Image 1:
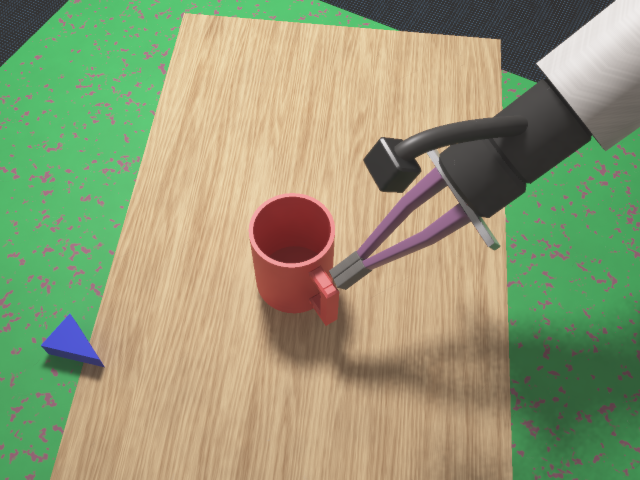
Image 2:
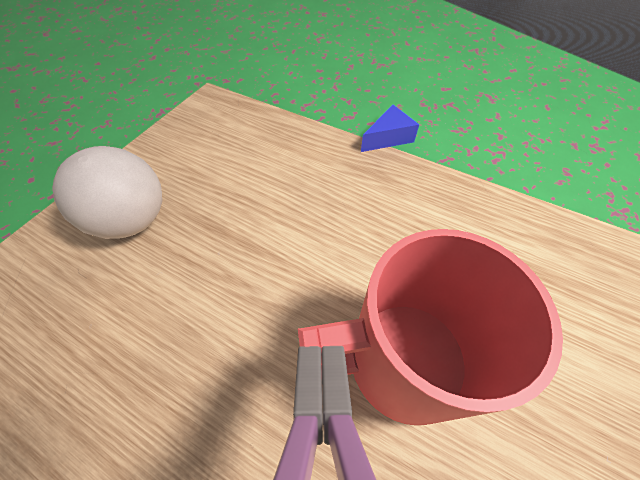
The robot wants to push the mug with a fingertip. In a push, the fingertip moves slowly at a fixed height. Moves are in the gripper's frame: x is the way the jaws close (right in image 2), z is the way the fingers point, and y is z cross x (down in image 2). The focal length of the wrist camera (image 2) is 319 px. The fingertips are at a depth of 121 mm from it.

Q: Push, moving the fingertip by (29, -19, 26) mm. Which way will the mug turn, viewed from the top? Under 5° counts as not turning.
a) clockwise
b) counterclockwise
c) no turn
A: a
